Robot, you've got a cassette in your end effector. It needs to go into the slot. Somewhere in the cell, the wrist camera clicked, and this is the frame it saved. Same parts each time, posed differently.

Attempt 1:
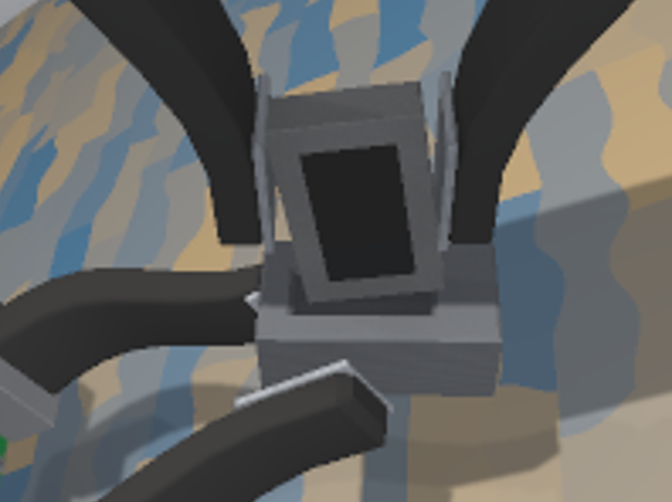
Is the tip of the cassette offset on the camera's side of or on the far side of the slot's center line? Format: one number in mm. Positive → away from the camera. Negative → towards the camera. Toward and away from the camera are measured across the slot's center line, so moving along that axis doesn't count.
+1
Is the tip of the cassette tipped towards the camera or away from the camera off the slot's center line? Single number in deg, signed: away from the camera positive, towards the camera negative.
-1
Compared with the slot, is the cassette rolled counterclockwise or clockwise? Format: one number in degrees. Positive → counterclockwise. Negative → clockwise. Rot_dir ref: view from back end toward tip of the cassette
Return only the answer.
+1
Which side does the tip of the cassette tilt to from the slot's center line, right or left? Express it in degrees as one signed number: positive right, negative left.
+8
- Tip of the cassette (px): (375, 278)
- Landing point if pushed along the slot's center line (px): (375, 286)

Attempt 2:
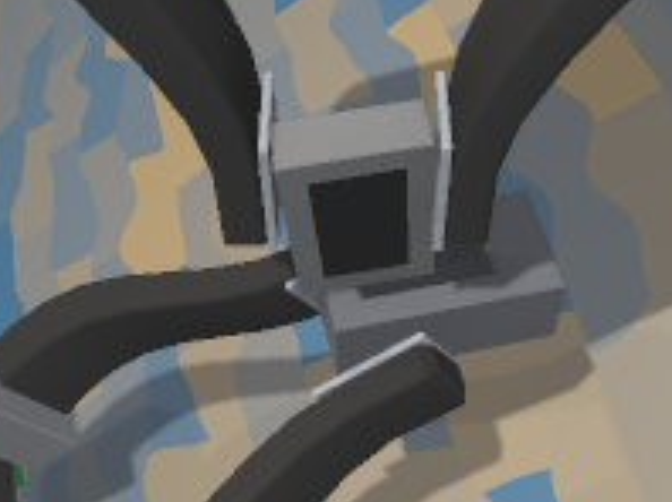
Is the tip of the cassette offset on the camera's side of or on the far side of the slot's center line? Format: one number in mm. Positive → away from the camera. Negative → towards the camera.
-2
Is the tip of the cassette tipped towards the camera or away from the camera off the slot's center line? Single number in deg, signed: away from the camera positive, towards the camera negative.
+7
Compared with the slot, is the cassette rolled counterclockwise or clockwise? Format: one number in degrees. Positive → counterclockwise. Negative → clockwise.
-4
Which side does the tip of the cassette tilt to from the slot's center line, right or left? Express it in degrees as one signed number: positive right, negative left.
+3
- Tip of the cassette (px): (364, 263)
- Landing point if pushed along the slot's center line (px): (364, 268)

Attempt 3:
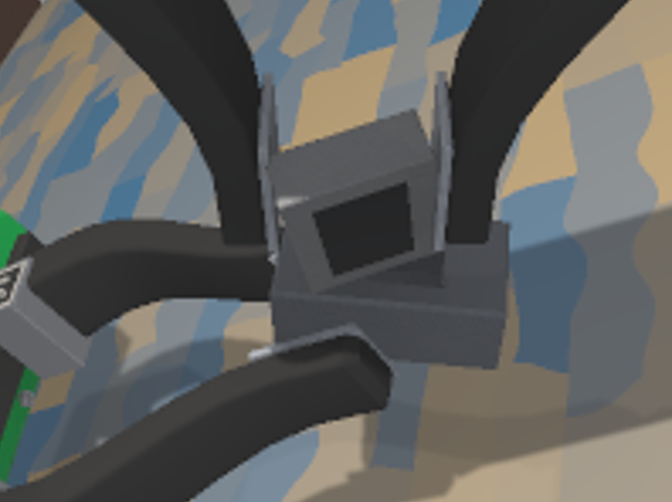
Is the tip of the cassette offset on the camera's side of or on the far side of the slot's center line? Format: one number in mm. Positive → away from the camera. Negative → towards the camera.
-2
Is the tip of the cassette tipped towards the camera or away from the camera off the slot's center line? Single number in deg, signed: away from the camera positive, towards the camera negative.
+21
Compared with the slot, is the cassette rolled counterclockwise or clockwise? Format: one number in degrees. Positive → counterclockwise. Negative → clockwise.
+24
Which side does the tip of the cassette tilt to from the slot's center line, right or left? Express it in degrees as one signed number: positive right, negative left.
+5
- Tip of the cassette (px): (368, 251)
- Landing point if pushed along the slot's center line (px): (367, 267)

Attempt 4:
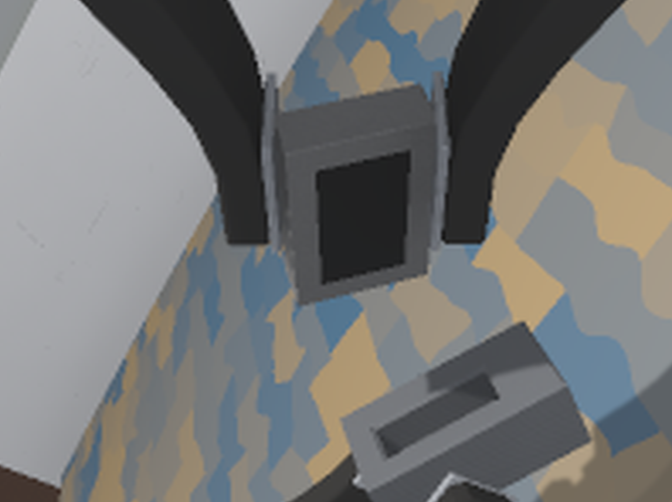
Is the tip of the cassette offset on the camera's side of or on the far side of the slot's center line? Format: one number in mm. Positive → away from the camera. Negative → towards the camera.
+4
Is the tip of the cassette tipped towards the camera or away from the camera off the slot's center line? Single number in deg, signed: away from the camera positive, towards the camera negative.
+26
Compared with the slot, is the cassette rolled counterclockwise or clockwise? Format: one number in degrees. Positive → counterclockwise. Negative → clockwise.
-2
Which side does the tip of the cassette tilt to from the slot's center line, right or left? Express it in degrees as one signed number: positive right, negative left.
-17
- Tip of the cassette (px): (356, 272)
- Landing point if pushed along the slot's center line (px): (429, 402)

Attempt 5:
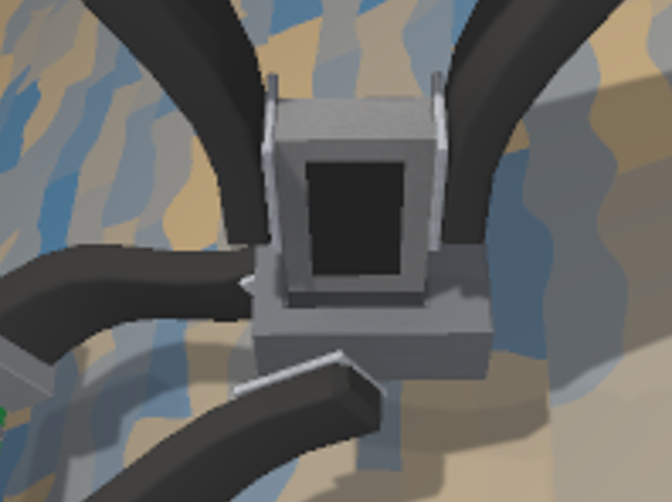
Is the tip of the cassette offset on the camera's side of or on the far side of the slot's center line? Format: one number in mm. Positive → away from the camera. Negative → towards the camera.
0
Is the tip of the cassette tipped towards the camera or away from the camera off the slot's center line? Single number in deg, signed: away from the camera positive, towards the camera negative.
0
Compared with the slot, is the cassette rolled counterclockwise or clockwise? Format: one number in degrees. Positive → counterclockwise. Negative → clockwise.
0
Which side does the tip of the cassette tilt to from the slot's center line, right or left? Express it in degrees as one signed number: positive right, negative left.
0
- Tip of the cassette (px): (356, 272)
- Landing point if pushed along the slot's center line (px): (356, 282)

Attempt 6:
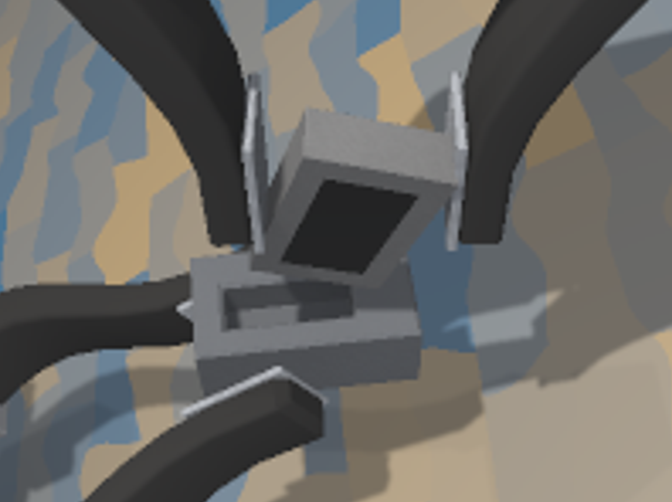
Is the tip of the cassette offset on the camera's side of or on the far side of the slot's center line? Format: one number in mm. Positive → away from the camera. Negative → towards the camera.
-1
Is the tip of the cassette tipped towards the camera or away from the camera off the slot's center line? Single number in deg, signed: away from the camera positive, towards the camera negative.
+12
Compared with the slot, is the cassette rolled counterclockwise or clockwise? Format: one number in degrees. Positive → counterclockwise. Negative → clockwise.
-7
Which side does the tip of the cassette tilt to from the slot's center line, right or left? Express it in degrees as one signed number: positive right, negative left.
-16
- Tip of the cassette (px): (314, 258)
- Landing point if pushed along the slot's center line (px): (317, 303)

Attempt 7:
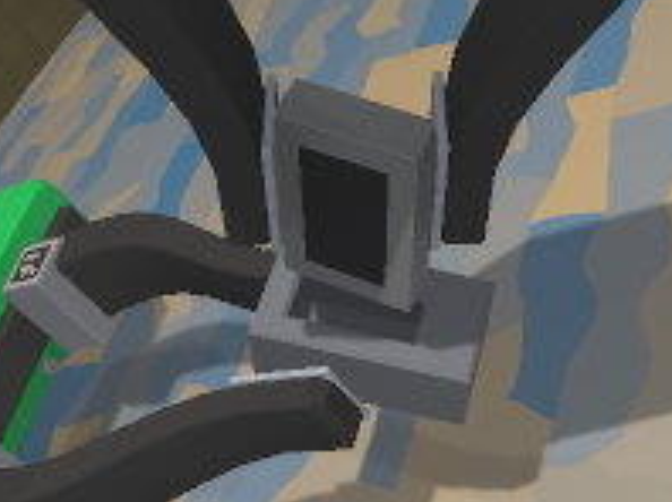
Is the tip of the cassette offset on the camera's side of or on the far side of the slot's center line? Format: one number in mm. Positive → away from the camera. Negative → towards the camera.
-2
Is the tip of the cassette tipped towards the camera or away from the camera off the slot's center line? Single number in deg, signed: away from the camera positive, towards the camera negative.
0
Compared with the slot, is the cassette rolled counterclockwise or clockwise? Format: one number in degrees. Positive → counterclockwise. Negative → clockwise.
-9
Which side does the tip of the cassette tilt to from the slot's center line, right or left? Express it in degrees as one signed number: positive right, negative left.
0
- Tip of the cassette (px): (356, 272)
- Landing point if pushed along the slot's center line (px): (356, 315)

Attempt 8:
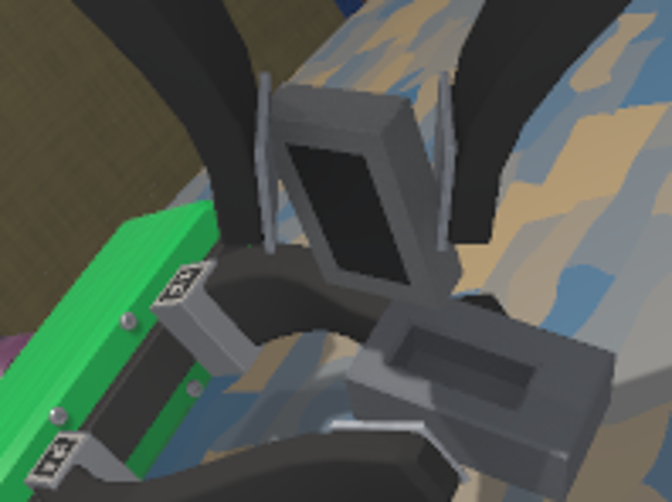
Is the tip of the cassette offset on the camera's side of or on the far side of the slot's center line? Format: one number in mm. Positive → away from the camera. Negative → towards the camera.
+12
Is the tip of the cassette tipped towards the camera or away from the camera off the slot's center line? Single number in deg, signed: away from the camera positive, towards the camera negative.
-5
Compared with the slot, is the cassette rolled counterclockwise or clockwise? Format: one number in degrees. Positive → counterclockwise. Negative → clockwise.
-2
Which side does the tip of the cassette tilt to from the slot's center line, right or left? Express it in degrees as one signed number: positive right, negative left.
+9
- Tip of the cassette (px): (394, 278)
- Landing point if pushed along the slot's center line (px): (400, 317)
